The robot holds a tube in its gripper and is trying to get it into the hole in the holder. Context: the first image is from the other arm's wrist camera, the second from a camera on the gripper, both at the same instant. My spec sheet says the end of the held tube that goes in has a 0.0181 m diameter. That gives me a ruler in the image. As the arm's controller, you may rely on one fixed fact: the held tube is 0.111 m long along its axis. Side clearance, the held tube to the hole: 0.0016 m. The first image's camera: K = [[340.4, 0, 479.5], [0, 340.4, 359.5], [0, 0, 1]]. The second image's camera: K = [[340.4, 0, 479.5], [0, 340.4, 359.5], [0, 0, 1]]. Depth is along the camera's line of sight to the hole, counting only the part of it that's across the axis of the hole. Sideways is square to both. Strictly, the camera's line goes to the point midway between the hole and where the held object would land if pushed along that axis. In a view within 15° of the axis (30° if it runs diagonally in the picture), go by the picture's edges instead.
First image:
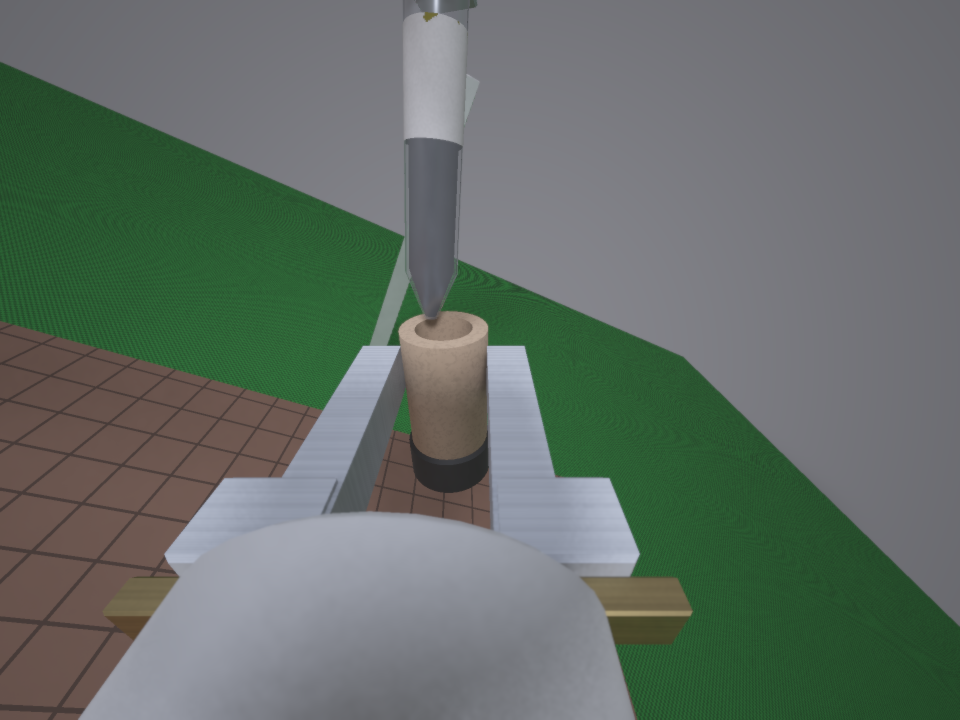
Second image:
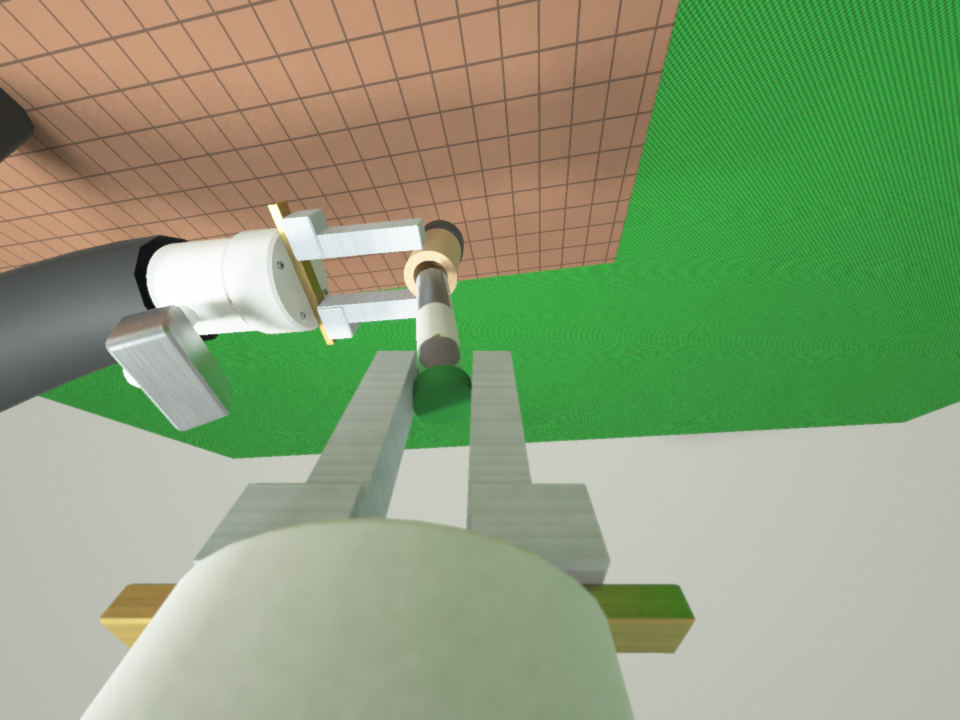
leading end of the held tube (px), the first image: (430, 317)
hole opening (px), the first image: (443, 327)
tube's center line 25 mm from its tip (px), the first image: (432, 246)
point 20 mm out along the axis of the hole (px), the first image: (440, 274)
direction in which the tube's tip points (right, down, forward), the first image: [-0.07, 0.93, 0.36]
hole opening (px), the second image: (430, 277)
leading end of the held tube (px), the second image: (431, 271)
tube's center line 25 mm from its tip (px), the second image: (433, 290)
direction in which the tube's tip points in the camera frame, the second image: [-0.15, -0.62, 0.77]
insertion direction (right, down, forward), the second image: [0.00, -0.58, 0.82]
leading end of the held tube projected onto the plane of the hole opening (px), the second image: (431, 269)
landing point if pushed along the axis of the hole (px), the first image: (431, 325)
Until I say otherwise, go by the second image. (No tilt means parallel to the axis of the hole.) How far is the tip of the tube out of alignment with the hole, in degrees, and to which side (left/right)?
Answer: 9 degrees, left
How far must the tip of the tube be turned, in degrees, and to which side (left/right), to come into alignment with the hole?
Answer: 9 degrees, right
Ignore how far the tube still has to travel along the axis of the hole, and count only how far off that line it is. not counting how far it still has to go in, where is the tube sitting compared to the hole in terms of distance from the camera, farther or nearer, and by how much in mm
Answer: nearer, 5 mm
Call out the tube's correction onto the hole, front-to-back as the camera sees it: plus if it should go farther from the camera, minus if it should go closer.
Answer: +5 mm
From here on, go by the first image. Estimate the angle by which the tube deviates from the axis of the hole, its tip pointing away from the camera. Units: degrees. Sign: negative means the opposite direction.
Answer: -8
